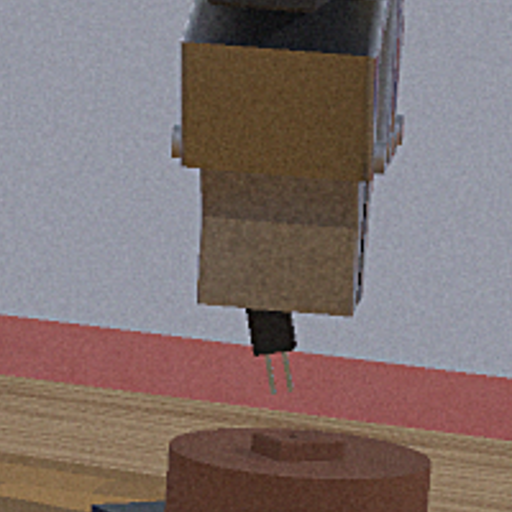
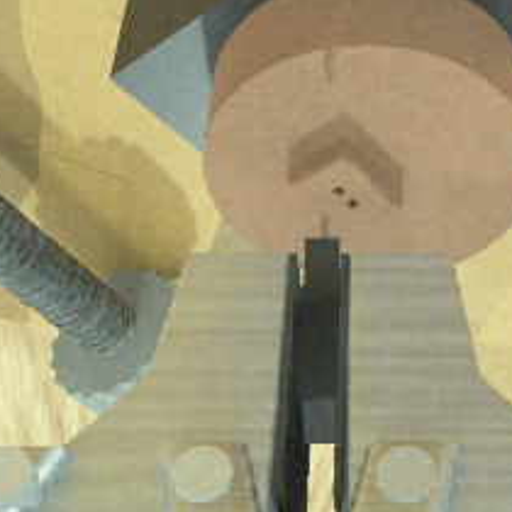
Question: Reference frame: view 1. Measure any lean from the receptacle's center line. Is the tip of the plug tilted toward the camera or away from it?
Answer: toward
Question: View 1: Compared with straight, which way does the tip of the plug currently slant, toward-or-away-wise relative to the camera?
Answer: Toward the camera
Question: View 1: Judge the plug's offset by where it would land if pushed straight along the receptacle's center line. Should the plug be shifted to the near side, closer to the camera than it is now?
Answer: No
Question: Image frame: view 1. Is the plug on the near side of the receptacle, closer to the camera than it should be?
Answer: Yes
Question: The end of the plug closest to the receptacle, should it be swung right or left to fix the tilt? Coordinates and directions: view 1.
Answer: It should be swung left.
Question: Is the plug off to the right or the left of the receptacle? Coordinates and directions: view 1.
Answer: It's off to the left.
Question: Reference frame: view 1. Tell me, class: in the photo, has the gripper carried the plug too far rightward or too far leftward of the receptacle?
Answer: It has carried it too far leftward.
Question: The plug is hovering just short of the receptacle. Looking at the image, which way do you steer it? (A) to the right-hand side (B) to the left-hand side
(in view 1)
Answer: A
